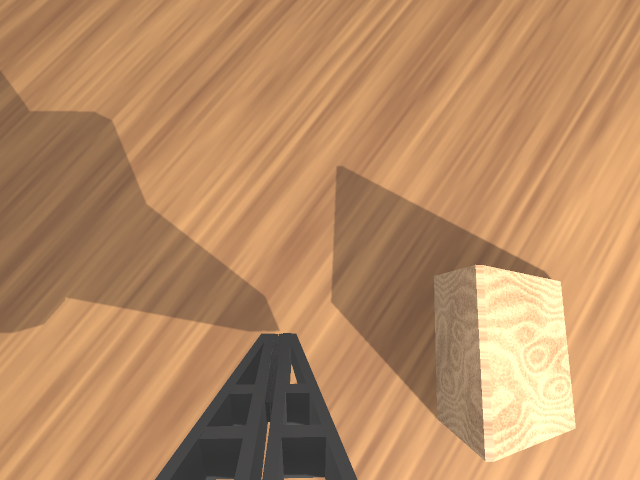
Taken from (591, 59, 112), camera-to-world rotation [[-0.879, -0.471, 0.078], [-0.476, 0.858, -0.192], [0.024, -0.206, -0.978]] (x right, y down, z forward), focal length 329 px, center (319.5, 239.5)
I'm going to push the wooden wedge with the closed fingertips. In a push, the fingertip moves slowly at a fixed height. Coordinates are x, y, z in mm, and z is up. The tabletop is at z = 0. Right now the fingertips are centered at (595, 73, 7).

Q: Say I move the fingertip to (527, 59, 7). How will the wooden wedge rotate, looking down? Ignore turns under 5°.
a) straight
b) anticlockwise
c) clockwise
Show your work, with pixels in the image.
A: The push goes from (279, 342) to (501, 415).
In the image, it goes mostly right.
The center of mass is at (498, 350). Projected to the push's height, it's at (492, 349).
The push's line passes below the center of mass.
Pushing right, below the center of mass, turns it counterclockwise.
Answer: b

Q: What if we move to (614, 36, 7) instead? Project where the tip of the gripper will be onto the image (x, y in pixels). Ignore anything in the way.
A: (284, 212)

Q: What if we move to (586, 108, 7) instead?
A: (245, 475)
